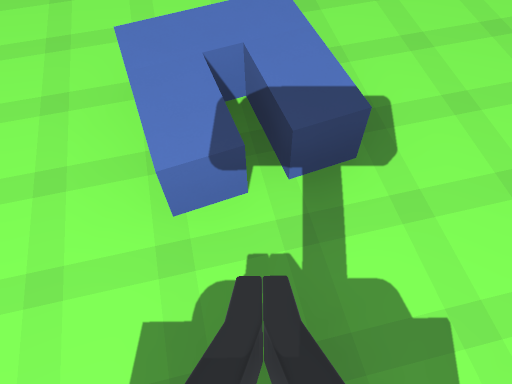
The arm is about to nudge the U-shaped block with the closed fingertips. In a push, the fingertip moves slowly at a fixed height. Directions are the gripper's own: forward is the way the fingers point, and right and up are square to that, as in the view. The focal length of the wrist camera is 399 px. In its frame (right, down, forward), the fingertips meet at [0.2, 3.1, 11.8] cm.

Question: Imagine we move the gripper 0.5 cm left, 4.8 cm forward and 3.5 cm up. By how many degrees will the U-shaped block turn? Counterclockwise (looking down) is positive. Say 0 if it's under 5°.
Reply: 0

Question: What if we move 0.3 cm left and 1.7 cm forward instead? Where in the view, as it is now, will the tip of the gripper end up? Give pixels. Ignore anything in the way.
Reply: [251, 266]

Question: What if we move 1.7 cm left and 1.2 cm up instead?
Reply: [203, 262]
